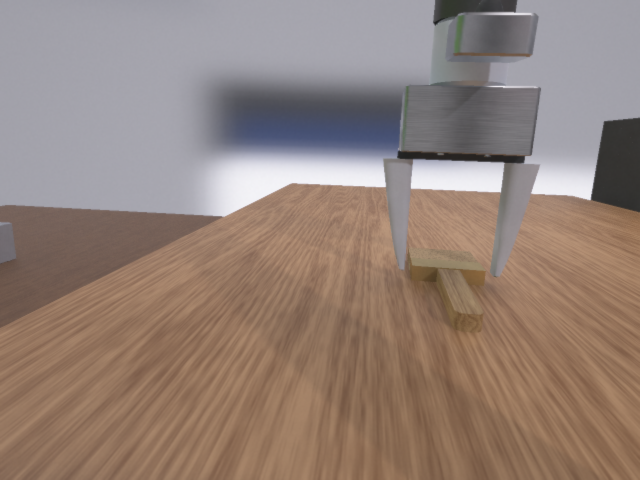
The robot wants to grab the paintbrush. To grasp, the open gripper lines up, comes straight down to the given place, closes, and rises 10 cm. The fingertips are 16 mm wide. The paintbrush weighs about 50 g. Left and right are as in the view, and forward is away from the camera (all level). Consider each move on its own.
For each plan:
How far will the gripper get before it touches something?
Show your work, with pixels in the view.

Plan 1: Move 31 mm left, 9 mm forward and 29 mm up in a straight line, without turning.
Path of the gripper's tip: (447, 271) to (410, 234)
Height above the table: 9 mm to 38 mm
Nothing is in the way.
Answer: All the way

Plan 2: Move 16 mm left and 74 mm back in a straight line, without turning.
Path of the gripper's tip: (447, 271) to (455, 303)
Height above the table: 9 mm to 9 mm
Nothing is in the way.
Answer: All the way

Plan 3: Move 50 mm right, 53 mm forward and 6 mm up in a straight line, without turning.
Path of the gripper's tip: (447, 271) to (483, 251)
Height above the table: 9 mm to 15 mm
After 12 mm, a finger hits the paintbrush at (412, 263).
Answer: About 12 mm

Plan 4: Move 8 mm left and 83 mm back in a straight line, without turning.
Path of the gripper's tip: (447, 271) to (472, 308)
Height above the table: 9 mm to 9 mm
Nothing is in the way.
Answer: All the way
